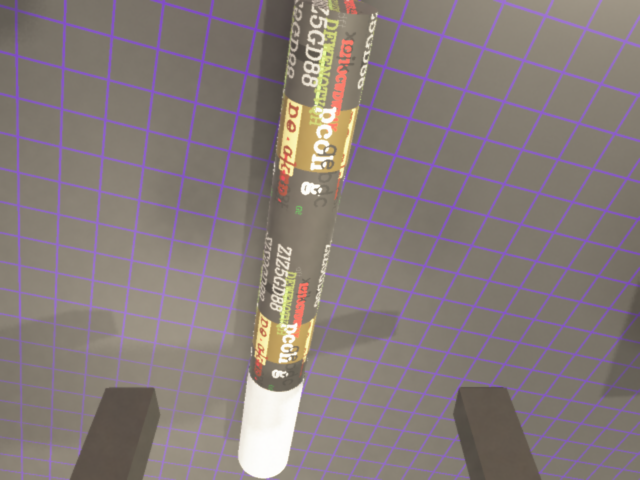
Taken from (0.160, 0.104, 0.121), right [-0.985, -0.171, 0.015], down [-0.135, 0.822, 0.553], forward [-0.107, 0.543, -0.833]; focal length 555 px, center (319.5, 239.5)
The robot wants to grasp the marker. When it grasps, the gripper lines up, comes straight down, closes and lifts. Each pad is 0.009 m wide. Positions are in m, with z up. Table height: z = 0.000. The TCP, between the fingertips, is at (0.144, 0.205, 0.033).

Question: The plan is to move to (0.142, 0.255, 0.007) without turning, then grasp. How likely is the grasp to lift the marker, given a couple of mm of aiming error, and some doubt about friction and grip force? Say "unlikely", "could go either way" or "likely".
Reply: likely

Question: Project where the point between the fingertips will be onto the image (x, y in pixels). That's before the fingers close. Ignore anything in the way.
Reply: (287, 438)

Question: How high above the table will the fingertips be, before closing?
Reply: 0.007 m
